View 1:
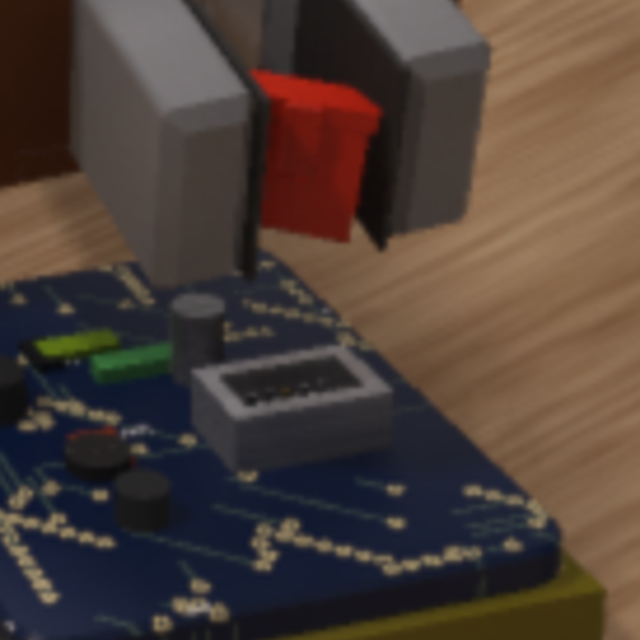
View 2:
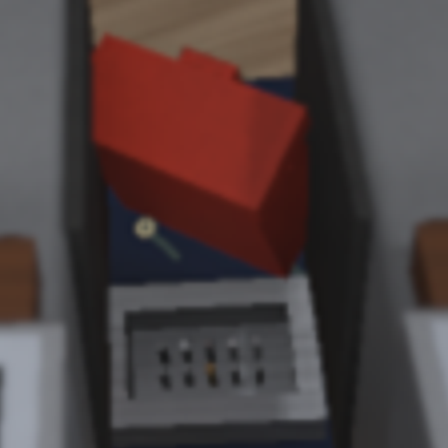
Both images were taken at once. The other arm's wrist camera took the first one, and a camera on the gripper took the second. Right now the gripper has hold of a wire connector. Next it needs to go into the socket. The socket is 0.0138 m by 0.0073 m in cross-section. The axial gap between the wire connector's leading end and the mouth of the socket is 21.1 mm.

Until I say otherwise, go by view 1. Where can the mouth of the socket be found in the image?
(290, 380)
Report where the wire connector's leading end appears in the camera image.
(286, 221)
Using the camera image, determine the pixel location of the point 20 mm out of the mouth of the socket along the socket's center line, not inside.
(293, 211)
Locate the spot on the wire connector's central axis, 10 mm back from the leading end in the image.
(301, 131)
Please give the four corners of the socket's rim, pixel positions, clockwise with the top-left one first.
(217, 375), (334, 355), (366, 385), (245, 407)
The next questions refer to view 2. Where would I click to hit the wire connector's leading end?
(223, 203)
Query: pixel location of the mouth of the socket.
(208, 350)
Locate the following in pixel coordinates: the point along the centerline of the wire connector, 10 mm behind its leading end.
(191, 144)
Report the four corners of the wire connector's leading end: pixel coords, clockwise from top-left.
(165, 130), (327, 197), (288, 282), (125, 208)
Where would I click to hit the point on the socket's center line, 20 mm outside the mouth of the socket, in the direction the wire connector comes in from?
(191, 265)
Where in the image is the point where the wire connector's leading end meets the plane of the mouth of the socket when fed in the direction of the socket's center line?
(236, 300)
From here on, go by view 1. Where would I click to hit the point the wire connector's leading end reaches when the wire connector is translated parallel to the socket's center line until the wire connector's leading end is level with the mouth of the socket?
(284, 402)
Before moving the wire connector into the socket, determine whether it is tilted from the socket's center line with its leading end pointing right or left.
left
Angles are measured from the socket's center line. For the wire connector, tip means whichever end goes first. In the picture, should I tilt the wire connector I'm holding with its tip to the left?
No
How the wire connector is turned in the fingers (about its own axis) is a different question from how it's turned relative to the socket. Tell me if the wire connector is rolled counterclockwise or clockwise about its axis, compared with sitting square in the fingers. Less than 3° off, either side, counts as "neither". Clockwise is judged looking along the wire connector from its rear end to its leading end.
clockwise
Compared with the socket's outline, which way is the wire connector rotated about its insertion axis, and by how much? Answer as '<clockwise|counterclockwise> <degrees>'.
clockwise 31
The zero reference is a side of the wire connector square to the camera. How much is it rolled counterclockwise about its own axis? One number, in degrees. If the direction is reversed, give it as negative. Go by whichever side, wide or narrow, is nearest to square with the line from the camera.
-2
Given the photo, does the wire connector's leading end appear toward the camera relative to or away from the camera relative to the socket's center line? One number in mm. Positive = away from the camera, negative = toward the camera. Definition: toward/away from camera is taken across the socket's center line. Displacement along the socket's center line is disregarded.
-4.7
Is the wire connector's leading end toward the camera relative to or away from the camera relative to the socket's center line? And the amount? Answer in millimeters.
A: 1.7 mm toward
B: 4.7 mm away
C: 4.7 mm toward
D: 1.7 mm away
C
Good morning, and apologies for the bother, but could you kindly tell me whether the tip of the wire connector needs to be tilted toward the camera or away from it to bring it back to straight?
Away
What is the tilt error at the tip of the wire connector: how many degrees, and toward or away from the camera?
4° toward the camera
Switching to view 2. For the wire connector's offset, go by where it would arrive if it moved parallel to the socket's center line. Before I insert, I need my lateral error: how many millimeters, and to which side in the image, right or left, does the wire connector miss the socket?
3.0 mm, right
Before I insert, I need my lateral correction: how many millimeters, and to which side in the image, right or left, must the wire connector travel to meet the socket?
3.0 mm, left
